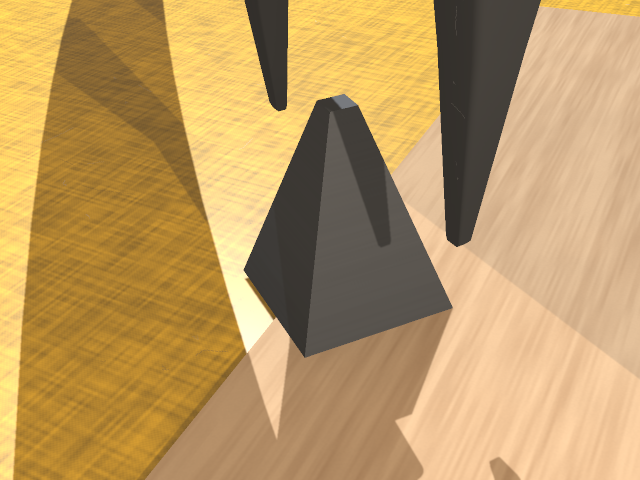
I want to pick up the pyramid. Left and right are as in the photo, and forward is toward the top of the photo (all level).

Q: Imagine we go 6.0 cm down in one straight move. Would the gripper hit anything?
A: Yes
